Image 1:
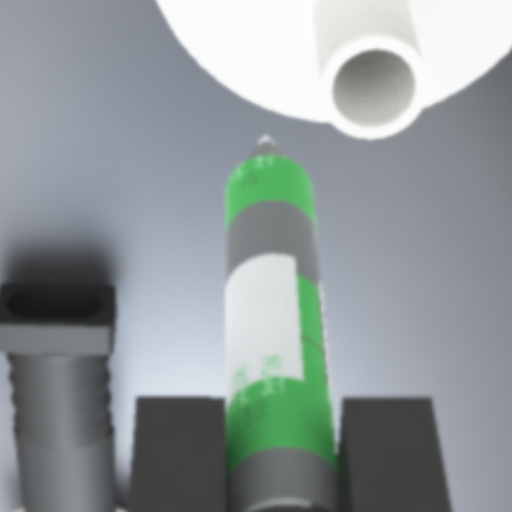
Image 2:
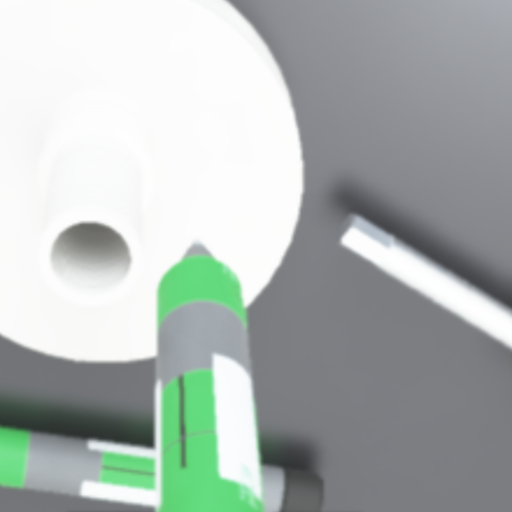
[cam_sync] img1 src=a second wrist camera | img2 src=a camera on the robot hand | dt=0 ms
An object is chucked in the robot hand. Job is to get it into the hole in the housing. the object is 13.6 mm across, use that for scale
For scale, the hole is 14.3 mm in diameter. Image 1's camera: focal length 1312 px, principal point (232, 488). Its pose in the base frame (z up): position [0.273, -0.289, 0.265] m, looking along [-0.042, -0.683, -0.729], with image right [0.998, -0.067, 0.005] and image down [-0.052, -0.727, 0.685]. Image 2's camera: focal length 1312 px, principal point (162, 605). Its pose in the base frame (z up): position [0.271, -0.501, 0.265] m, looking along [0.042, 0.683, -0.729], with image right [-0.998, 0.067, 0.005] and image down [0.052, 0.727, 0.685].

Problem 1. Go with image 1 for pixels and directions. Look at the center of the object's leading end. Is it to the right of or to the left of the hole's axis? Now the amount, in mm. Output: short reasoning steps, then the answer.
Leading end at (266, 139), hole at (373, 89)
Gap along the axis ≈ 5.4 mm
Pushed straight in, it lands at (265, 123)
Its miss has a component of 111.7 px left
Scale that way ≈ 5.99 px/mm
Offset = 111.7 / 5.99 = 18.6 mm
So: Left, 18.6 mm
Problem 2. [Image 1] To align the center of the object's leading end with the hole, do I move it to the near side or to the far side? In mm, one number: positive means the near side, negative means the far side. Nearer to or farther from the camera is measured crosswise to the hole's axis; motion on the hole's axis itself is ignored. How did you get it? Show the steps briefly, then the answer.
Image 1: leading end at (266, 139), hole at (373, 89)
Image 2: leading end at (196, 241), hole at (90, 259)
Let g be the gap along the axis, d the offset away from image 1's camera, and s the offset to the right in image 1
s ≈ -18.6 mm
In image 1 it looks 4.0 mm out along the axis: 0.45 g + 0.89 d + 0.08 s = 4.0
In image 2 it looks -4.4 mm out along the axis: 0.48 g - 0.85 d + 0.22 s = -4.4
Solving: g = 5.4 mm, d = 3.4 mm
So: 3.4
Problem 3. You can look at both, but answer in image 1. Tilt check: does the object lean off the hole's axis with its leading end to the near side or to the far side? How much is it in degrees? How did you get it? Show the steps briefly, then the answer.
Leading end at (266, 139)
50 mm back along its center line: (274, 316)
If it were straight, that would be at (274, 316)
The difference has a component of 0.0 px to the near side
At about 5.91 px/mm, that's 0.0 / 5.91 = 0.0 mm
Its tail end leans asin(0.0 / 50) = 0° that way
So: 0°
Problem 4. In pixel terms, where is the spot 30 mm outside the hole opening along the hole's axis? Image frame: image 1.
(390, 182)
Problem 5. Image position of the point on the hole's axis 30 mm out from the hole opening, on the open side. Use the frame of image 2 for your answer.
(83, 354)
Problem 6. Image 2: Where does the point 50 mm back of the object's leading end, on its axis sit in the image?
(205, 417)
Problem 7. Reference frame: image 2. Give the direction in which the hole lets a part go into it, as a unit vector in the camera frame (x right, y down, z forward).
[0.00, -0.68, 0.73]
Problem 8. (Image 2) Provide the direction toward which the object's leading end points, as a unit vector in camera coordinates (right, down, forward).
[0.00, -0.68, 0.73]
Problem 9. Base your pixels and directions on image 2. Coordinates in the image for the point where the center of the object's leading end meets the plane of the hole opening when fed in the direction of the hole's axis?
(196, 225)
